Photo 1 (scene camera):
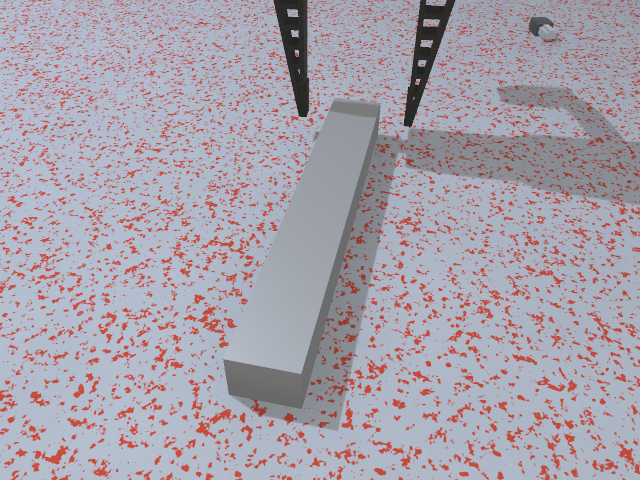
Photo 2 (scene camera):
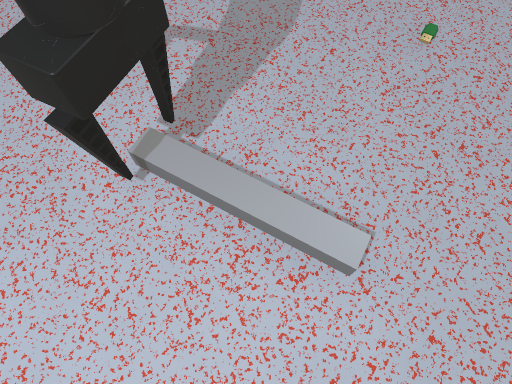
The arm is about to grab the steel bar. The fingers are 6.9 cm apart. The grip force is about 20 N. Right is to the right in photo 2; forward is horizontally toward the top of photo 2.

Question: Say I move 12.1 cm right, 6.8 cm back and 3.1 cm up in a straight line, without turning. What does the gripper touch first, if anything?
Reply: Nothing
